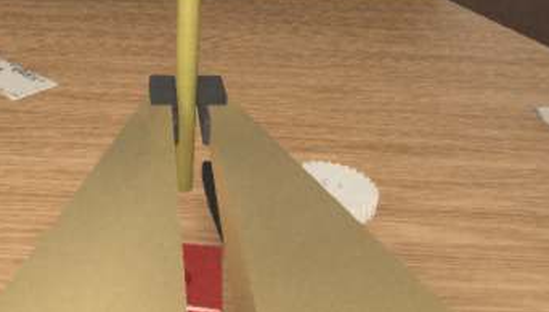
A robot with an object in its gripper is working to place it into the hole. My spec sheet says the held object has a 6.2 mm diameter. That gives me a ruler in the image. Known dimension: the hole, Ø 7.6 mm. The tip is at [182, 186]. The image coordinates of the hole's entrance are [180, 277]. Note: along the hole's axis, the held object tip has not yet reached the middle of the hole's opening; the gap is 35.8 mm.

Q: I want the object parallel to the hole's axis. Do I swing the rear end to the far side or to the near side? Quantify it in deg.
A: Far side, 4°
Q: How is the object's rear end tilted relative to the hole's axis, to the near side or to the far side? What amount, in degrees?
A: Near side, 4°
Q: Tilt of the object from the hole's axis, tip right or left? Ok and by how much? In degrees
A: 0°
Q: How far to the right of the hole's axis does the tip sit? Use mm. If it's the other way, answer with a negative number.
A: -0.6
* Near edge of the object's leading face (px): [182, 193]
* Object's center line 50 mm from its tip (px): [187, 37]
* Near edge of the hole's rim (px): [180, 286]
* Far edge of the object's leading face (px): [183, 180]
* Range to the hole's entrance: 18.6 cm
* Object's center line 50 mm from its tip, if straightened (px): [189, 34]
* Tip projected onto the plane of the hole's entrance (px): [179, 277]
